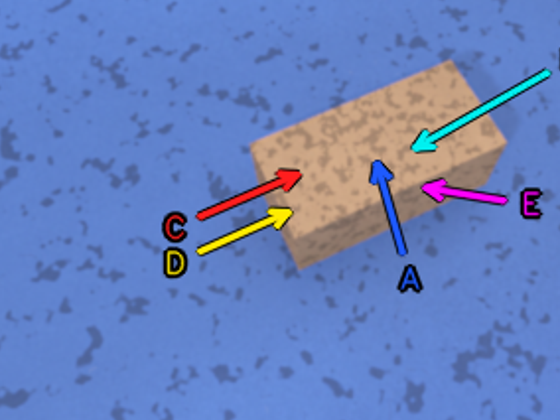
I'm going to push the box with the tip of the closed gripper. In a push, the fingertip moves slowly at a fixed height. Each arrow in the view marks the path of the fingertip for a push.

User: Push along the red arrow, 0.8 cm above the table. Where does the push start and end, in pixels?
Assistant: From [200, 216] to [297, 174]

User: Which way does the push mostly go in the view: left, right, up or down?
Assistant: right

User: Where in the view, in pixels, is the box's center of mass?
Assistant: [375, 165]

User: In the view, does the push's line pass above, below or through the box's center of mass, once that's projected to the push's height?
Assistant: Above it

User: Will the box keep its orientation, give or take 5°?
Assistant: No
